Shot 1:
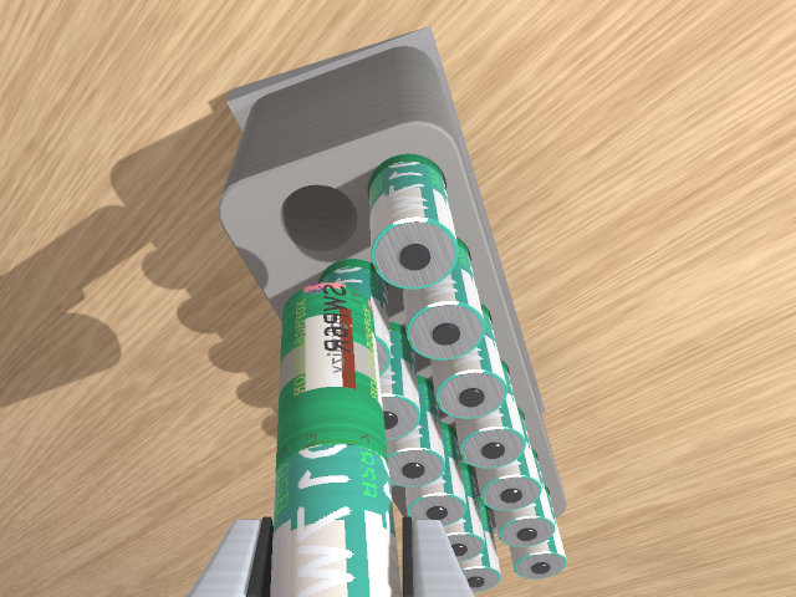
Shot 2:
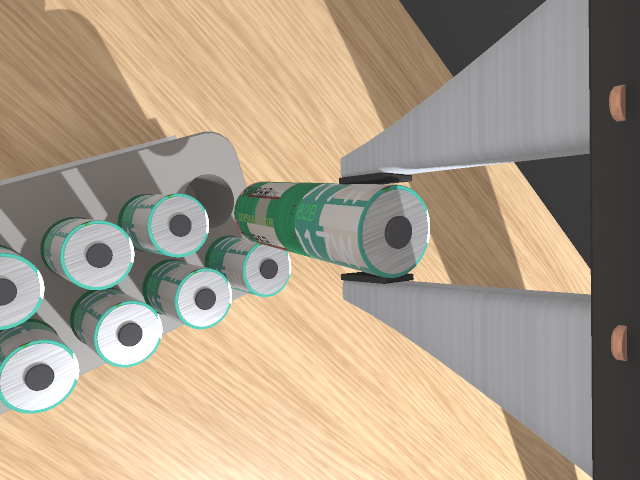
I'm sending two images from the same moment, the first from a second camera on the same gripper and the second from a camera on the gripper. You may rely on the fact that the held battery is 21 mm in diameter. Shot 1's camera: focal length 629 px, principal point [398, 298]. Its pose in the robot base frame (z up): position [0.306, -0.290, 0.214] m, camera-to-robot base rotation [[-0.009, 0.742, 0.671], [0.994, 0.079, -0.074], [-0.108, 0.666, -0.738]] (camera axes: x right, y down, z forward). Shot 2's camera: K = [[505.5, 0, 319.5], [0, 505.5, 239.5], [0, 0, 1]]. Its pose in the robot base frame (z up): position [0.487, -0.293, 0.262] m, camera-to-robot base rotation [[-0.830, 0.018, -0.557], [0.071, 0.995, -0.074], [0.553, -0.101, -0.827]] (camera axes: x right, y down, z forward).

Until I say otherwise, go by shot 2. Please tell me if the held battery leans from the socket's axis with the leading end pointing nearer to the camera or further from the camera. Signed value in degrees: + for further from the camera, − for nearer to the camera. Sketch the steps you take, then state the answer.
Leading end at [262, 212]
50 mm back along its center line: [345, 224]
If it were straight, that would be at [360, 214]
The difference has a component of 14.0 px nearer to the camera
At about 2.93 px/mm, that's 14.0 / 2.93 = 4.8 mm
Its tail end leans asin(4.8 / 50) = 6° that way, so its leading end points further from the camera
So: 6
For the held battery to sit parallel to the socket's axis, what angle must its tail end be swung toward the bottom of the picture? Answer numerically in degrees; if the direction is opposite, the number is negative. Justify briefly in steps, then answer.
Leading end at [262, 212]
50 mm back along its center line: [345, 224]
If it were straight, that would be at [360, 214]
The difference has a component of 10.1 px toward the bottom of the picture
At about 3.87 px/mm, that's 10.1 / 3.87 = 2.6 mm
Its tail end leans asin(2.6 / 50) = 3° that way, so its leading end points toward the top of the picture
So: -3
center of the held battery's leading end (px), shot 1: [328, 314]
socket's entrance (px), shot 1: [319, 219]
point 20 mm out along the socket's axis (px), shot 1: [315, 260]
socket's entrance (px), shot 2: [209, 201]
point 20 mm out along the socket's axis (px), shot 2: [232, 200]
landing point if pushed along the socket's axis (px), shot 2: [209, 211]
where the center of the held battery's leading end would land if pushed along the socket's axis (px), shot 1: [333, 218]
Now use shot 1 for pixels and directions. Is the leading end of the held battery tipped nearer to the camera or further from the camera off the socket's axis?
nearer
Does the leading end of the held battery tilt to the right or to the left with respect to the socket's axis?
left
